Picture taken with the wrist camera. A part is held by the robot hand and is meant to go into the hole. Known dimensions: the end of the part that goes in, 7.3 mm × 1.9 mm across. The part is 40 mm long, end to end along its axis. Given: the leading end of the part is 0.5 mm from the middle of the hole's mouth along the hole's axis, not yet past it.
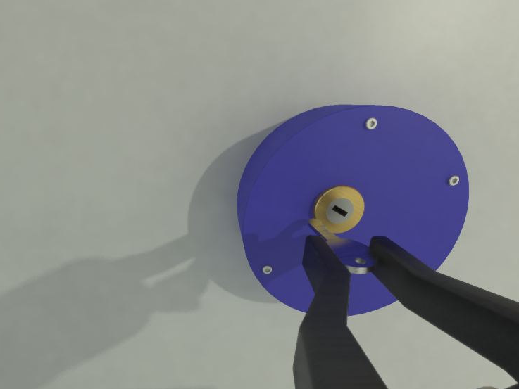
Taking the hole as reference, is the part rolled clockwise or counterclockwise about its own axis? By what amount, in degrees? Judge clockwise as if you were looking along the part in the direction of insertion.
28 deg counterclockwise

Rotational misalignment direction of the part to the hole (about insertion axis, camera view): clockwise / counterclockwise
counterclockwise

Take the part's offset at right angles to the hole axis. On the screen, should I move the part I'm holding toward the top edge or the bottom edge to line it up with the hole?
top

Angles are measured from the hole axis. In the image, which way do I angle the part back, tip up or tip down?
Tip down

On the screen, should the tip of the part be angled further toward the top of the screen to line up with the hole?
No
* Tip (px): (311, 220)
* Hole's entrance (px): (339, 210)
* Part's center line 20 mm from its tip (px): (335, 242)
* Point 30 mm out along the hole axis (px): (370, 236)
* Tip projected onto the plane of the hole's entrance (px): (311, 219)
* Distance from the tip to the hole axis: 14.2 mm
